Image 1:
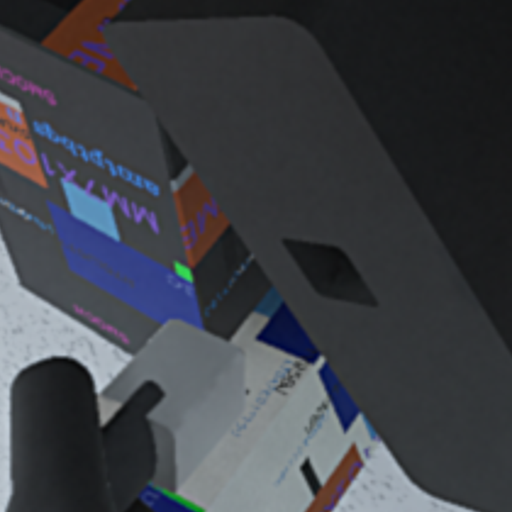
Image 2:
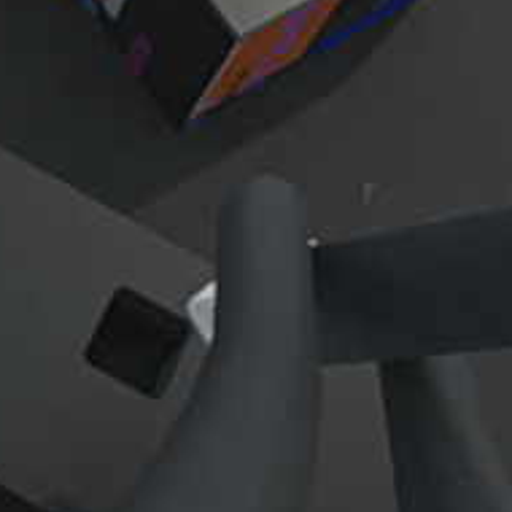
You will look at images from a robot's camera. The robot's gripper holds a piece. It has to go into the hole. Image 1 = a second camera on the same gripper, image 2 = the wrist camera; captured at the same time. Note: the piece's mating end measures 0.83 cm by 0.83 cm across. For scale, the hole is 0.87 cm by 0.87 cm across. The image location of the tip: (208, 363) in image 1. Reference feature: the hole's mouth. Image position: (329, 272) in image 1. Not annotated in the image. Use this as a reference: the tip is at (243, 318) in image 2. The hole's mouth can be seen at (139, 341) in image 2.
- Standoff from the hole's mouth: 17.3 mm
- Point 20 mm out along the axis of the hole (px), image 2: (200, 265)

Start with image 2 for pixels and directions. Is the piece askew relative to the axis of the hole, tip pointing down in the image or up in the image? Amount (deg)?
Up, 15°

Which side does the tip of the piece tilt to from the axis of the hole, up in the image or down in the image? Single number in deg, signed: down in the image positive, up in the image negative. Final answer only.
-15
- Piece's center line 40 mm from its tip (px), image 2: (504, 278)
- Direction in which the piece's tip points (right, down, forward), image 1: [0.64, -0.48, 0.61]
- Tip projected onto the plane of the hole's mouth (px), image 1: (310, 233)
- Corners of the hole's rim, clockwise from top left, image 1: (278, 237), (341, 246), (382, 308), (318, 296)

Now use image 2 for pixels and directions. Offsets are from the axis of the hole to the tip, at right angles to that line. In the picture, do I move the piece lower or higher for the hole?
Move it higher in the picture.

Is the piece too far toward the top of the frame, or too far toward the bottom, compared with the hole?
Too far toward the bottom
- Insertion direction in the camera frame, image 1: [0.64, -0.66, 0.39]

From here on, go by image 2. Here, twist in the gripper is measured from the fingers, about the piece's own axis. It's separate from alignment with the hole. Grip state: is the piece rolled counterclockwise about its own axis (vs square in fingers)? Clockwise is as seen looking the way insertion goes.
No

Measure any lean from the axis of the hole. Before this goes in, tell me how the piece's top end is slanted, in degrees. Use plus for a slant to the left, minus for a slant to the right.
-7°

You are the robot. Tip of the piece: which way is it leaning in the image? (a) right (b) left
b
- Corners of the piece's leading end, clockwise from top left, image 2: (185, 306), (251, 254), (299, 330), (234, 385)

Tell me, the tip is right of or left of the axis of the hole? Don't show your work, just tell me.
Right

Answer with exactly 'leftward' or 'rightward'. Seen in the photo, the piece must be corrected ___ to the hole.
leftward
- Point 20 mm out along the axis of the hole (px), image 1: (214, 423)
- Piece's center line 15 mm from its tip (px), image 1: (115, 467)

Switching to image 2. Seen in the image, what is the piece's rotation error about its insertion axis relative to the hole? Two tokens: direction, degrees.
clockwise 25

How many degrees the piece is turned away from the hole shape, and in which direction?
25° clockwise
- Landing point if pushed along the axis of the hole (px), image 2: (186, 380)

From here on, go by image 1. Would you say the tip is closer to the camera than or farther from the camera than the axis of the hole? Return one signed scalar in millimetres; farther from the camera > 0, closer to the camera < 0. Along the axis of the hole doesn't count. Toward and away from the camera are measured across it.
-4.4

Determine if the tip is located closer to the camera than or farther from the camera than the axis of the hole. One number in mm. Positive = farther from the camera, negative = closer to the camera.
-4.4
